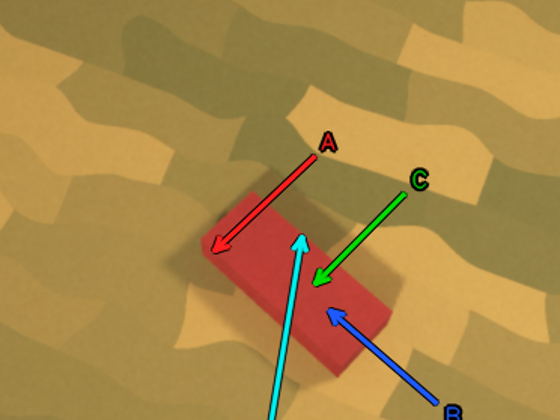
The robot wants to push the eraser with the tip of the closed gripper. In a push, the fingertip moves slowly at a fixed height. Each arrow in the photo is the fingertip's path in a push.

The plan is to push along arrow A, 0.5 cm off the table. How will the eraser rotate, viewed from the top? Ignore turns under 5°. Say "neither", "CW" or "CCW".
CCW
